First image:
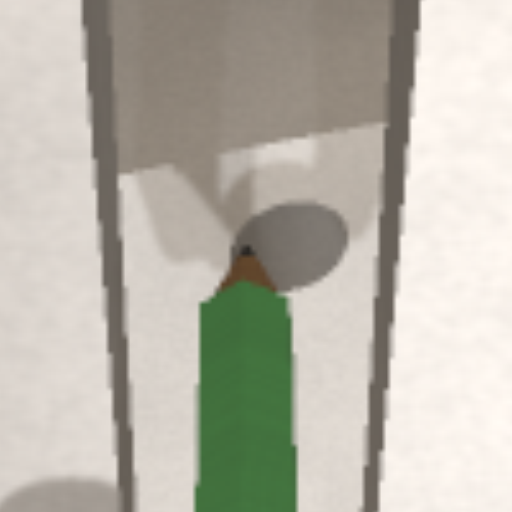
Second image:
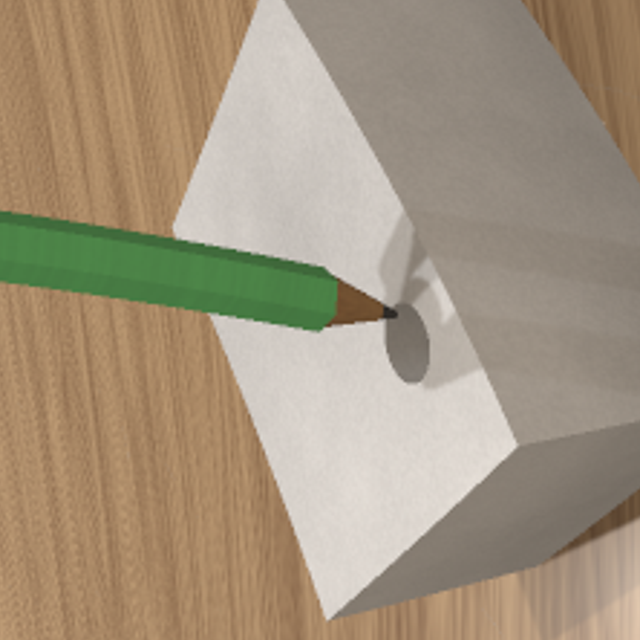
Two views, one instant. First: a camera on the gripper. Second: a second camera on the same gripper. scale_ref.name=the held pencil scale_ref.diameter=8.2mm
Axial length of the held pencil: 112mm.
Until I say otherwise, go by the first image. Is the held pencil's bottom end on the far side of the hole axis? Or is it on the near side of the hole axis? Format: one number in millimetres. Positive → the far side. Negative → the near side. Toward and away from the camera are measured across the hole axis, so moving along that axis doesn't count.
-1.8
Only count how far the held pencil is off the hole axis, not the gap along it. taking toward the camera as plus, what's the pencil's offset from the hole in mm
+1.8 mm
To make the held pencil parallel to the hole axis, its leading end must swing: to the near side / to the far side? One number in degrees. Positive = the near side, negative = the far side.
12
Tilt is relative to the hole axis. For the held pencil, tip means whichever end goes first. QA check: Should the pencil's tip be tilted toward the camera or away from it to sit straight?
The tip should be tilted 12° toward the camera.
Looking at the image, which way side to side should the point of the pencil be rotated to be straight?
Left
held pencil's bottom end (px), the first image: [246, 250]
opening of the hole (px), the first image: [289, 247]
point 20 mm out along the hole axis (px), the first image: [353, 394]
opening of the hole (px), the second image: [406, 343]
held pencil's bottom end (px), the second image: [396, 314]
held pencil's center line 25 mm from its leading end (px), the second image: [226, 281]
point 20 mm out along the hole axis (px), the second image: [274, 365]
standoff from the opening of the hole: 0.3 mm
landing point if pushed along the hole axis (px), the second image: [397, 314]
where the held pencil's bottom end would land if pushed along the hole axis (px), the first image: [246, 248]
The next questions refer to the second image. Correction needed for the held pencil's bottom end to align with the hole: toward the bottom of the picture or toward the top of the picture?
down
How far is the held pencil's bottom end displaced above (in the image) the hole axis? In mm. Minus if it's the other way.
3.8
